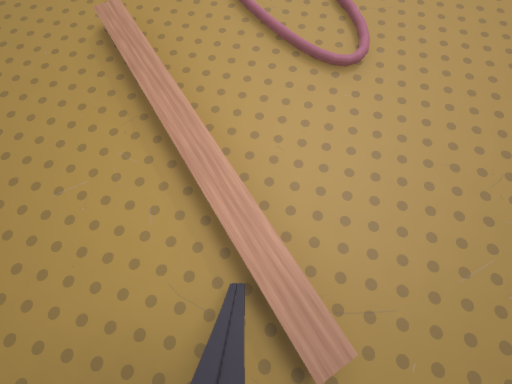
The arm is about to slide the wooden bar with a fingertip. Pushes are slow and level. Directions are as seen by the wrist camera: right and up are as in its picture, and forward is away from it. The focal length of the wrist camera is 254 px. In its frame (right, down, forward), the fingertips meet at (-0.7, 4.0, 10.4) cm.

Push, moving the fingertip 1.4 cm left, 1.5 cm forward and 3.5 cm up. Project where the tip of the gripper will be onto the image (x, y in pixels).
(210, 202)

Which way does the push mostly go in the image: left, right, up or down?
up

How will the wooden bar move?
It slides along with almost no turn.

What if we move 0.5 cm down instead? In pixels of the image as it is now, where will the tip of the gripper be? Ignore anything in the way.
(237, 301)

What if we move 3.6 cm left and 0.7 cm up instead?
(149, 271)

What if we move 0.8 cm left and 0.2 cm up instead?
(218, 283)
